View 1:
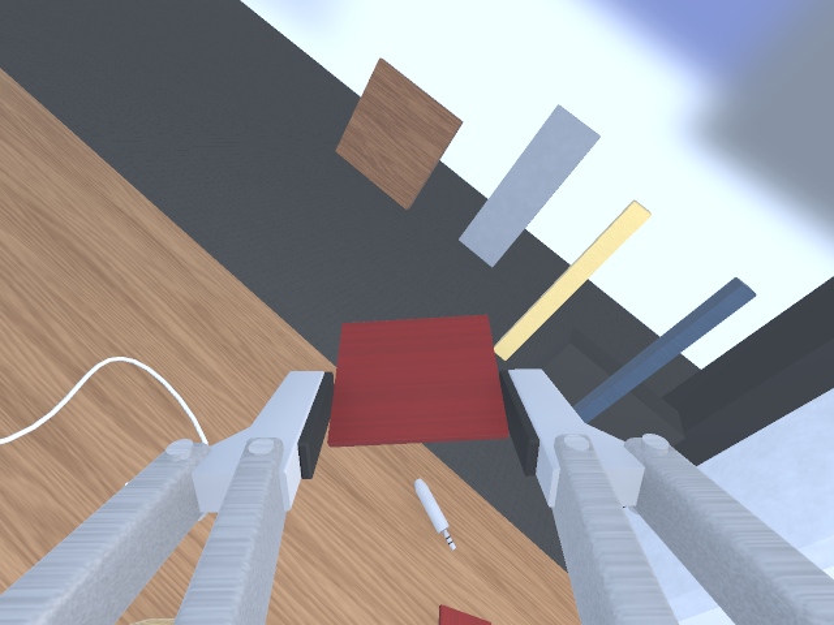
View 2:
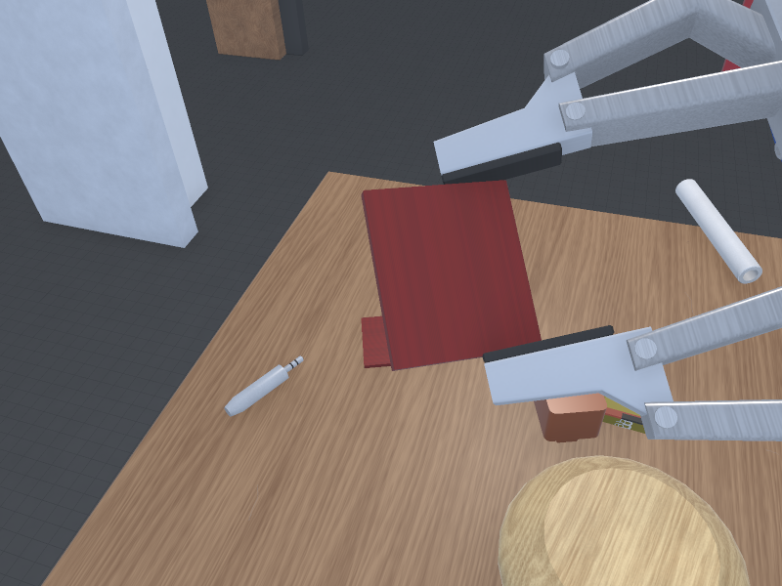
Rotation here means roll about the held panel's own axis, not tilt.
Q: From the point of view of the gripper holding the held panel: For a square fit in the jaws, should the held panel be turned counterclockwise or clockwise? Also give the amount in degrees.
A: 4.2° clockwise
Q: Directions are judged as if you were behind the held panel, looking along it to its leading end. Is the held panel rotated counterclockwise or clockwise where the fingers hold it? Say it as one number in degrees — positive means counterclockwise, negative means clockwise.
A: 4.2
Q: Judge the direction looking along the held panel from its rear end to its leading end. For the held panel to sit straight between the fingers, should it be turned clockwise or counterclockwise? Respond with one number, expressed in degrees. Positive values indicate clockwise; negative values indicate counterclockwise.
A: 4.2
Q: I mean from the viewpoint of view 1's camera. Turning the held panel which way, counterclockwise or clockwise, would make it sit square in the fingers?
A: Clockwise
